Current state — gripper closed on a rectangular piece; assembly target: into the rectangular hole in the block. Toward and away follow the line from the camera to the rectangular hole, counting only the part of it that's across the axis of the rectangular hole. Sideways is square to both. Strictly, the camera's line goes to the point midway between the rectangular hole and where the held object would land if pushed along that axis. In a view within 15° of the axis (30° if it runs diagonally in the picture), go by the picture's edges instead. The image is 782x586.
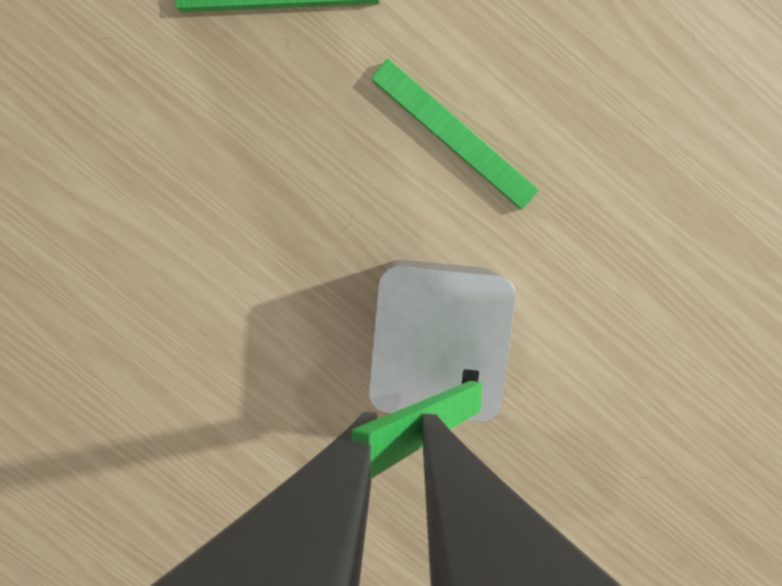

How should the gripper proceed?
Tilt the rectangular piece's rear end 19.5° right and 17.7° away from the camera, pivoting on its tip. Roll it 4.5° clockwise, as seen from its rear end. Shift the rectangular piece 0.6 mm away from the camera. Then guide it straight in.
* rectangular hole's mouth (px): (469, 384)
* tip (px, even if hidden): (475, 396)
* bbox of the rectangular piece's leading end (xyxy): [468, 381, 481, 410]
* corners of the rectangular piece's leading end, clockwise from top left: (470, 381), (481, 383), (480, 410), (468, 408)
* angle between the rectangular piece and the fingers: 26.1°
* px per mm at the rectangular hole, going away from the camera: 2.4
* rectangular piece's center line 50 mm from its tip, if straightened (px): (498, 455)
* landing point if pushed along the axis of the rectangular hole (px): (470, 382)
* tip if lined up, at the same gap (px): (474, 397)
